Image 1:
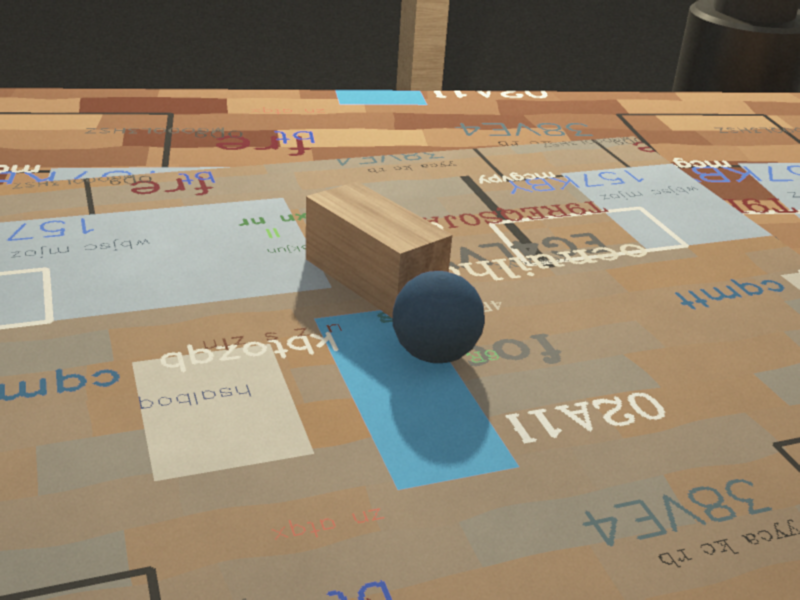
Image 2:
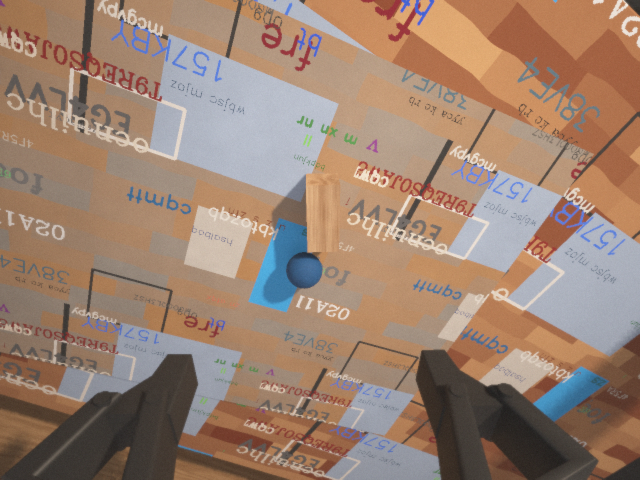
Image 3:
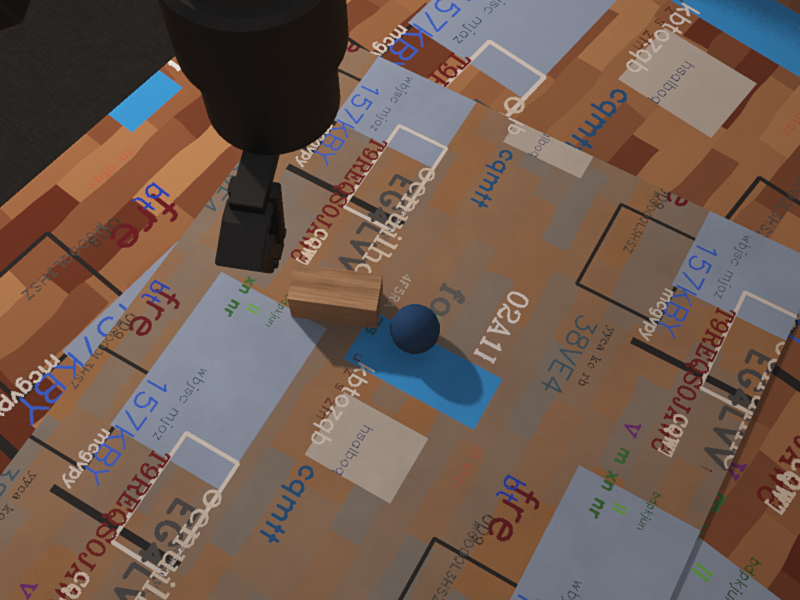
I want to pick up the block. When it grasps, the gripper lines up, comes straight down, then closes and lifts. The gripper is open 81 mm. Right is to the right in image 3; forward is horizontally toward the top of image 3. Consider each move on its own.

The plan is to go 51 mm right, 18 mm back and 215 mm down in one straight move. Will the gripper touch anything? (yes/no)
yes

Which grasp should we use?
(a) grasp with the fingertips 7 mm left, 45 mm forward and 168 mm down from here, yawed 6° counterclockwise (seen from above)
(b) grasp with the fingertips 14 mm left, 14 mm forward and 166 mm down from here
(b)

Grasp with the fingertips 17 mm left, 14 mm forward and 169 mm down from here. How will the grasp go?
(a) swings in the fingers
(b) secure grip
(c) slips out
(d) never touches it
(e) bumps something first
b

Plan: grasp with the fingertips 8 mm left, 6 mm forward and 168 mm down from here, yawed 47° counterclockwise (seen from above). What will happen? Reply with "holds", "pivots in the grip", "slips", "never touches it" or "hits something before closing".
slips

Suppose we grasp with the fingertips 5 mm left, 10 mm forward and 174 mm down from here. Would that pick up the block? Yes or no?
Yes

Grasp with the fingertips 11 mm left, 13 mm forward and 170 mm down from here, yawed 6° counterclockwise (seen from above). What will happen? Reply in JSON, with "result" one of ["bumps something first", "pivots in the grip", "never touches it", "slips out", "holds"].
{"result": "holds"}

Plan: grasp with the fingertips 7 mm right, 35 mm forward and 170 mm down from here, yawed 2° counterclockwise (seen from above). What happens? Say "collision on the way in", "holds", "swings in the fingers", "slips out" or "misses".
holds
